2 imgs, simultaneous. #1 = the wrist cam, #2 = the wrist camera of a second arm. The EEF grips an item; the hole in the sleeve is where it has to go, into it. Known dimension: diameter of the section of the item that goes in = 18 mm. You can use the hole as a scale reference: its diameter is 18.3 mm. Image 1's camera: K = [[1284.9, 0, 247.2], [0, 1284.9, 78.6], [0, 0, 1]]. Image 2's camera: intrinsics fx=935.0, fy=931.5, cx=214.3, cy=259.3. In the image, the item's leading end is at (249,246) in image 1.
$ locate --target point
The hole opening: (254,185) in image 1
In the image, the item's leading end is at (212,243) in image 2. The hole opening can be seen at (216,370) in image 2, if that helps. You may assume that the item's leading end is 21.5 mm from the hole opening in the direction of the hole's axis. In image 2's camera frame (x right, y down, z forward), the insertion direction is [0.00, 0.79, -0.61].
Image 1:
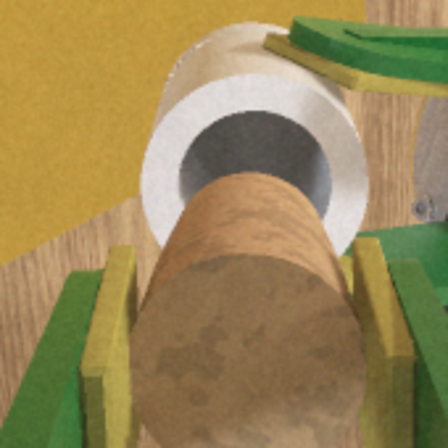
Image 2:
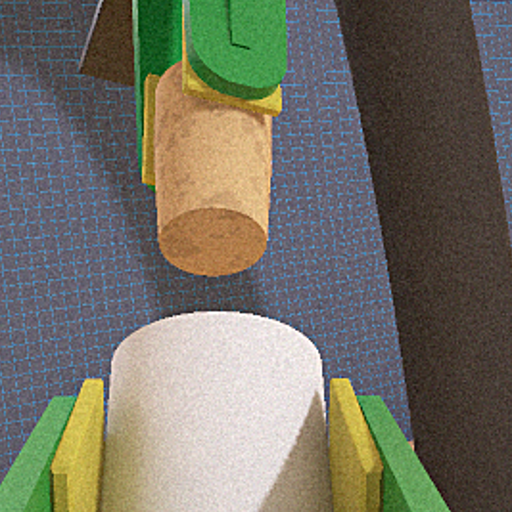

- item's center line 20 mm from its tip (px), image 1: (247,318)
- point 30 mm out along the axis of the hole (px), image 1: (258,272)
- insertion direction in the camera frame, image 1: [-0.01, -0.20, 0.98]
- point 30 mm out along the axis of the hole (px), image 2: (215,195)
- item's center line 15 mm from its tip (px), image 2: (213,168)
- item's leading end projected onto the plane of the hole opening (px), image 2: (212,372)
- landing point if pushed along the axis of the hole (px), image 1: (248,187)
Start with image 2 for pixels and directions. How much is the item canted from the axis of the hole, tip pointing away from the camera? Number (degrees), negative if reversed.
-1
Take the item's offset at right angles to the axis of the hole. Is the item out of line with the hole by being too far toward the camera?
No
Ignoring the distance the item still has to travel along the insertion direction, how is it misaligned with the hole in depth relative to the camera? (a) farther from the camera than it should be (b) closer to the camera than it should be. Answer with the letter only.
a
